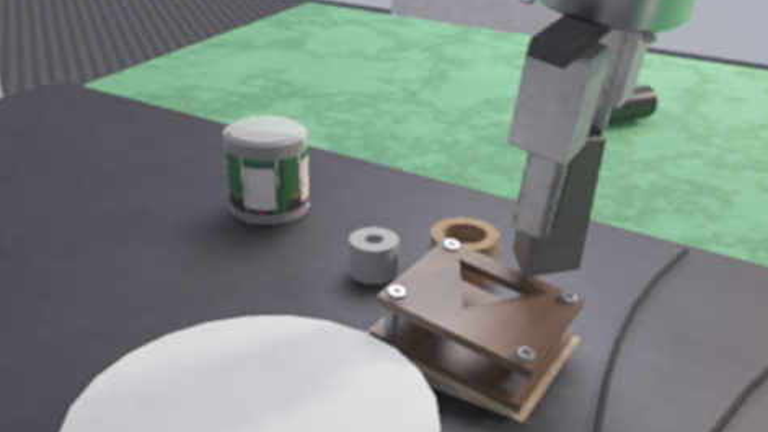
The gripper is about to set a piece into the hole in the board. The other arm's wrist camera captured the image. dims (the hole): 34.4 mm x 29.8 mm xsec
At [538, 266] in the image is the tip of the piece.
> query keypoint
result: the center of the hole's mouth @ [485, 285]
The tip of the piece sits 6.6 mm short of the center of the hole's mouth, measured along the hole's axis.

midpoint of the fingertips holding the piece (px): [551, 204]
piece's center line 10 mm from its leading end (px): [542, 243]
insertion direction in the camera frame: [-0.18, 0.80, 0.57]
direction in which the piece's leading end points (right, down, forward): [-0.12, 0.91, 0.41]
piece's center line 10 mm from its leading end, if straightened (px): [544, 245]
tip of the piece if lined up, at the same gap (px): [489, 271]
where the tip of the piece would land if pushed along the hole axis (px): [534, 279]
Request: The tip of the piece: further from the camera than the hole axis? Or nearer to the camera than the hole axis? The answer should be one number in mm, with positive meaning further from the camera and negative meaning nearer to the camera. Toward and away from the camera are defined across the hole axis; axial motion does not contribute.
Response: 13.7
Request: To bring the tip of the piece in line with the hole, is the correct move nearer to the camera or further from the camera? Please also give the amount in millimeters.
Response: nearer, 13.7 mm
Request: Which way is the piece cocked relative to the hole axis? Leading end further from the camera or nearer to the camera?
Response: nearer
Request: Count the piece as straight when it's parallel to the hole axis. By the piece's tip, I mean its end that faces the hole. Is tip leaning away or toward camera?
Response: toward
